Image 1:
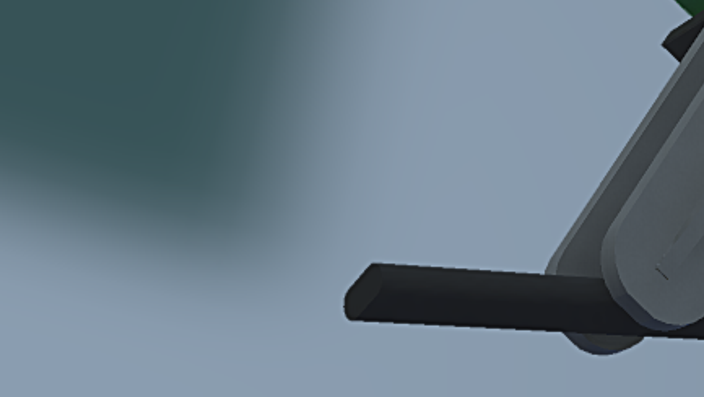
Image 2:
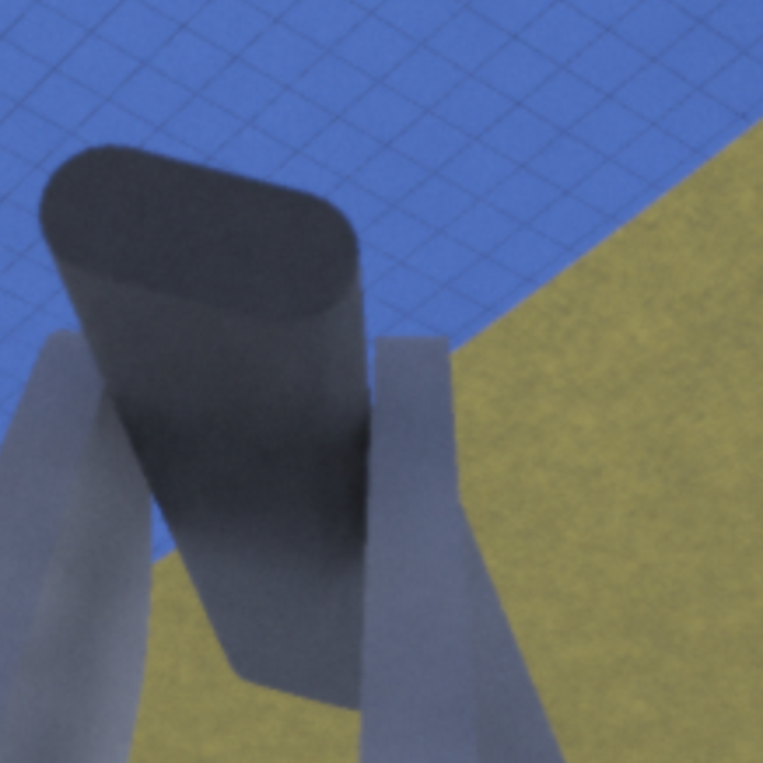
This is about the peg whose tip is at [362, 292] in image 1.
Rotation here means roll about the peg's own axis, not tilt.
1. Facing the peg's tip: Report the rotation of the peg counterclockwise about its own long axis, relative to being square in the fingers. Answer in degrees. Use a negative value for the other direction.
15
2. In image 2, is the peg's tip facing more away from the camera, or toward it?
Away
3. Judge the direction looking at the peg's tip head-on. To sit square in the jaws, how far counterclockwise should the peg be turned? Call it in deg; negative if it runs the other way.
-15
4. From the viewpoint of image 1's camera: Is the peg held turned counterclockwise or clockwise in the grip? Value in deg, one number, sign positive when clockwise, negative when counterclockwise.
-15
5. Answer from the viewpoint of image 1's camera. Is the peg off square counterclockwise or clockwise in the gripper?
Counterclockwise
